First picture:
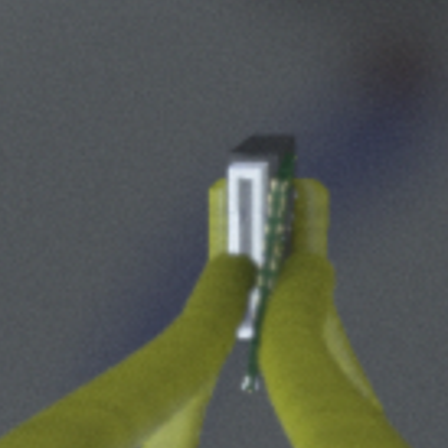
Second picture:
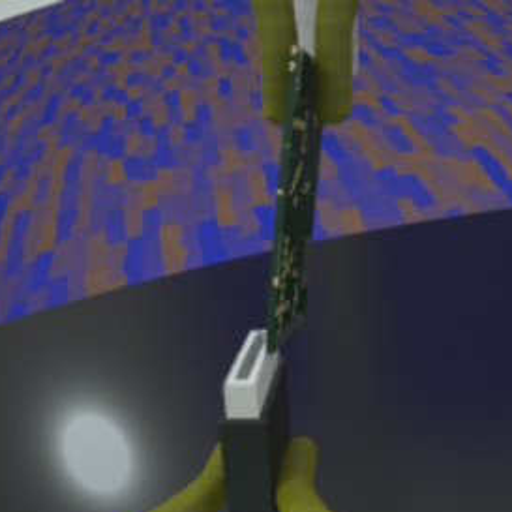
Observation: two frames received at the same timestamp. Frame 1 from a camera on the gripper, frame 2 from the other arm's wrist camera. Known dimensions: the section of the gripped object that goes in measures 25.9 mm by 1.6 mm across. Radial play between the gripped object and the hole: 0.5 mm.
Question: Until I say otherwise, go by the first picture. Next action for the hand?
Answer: Swing the gripped object's back end 6.4° left and 4.4° down in the image, pivoting on its tip. Roll it 7.9° counterclockwise, as seen from its back end. Move the gripped object 6.3 mm left and 4.9 mm down in the image. Then slide it straight in.

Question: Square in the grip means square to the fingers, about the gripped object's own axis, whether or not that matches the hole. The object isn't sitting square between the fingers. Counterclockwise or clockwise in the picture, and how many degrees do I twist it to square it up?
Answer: Counterclockwise, 8.9°

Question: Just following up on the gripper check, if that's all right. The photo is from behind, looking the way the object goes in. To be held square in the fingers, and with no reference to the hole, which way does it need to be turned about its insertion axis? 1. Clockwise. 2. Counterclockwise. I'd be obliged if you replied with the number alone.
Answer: 2
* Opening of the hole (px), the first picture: (245, 254)
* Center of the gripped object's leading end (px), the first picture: (280, 228)
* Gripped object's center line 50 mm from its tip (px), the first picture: (266, 279)
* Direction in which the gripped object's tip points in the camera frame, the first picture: [-0.09, -0.16, 0.98]
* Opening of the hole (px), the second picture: (252, 353)
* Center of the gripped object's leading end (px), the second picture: (286, 338)
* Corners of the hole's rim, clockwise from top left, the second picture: (256, 332), (268, 332), (248, 379), (233, 379)
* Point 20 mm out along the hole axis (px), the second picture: (246, 254)
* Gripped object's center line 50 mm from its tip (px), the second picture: (309, 90)
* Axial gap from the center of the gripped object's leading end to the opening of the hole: 1.4 mm
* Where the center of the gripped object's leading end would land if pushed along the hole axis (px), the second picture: (286, 344)
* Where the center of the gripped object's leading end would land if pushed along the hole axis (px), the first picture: (281, 226)

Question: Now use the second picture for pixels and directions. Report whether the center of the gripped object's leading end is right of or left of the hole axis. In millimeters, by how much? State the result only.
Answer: Right, 6.9 mm
